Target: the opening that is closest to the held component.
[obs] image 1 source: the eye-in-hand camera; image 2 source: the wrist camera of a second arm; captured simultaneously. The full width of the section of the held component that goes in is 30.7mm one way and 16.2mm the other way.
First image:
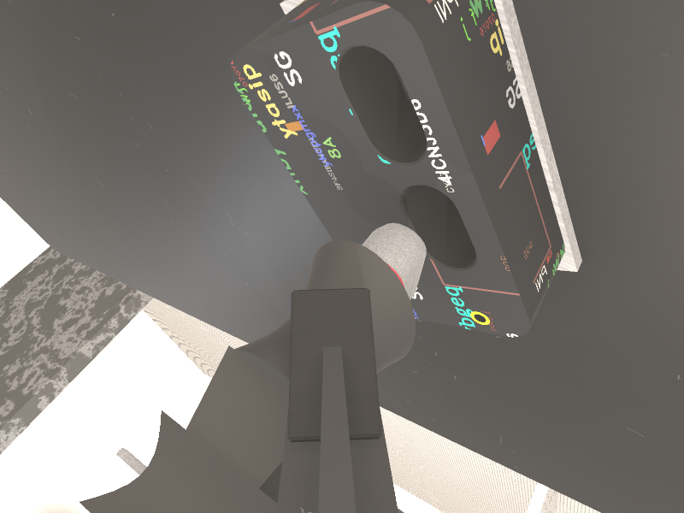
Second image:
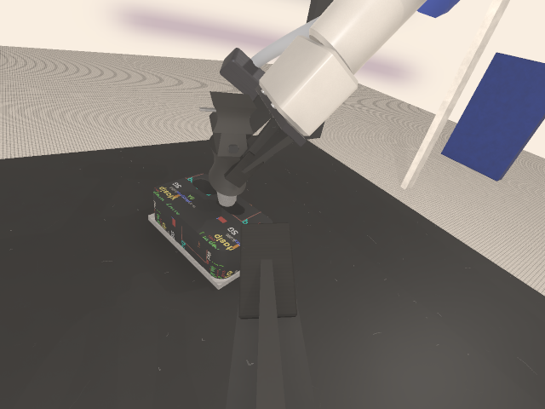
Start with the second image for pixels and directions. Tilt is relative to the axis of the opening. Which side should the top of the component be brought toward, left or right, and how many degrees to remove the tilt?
Right, 2°
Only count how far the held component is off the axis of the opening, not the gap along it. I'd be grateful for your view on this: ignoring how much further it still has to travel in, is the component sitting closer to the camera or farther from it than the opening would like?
closer
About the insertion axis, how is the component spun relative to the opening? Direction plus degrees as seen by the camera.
CW 33°
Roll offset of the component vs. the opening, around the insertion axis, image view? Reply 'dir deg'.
cw 33
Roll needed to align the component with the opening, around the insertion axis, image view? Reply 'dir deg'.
ccw 33
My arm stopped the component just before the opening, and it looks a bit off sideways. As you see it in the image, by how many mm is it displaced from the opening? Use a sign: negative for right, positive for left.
+4.9 mm
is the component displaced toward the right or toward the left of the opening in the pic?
toward the left
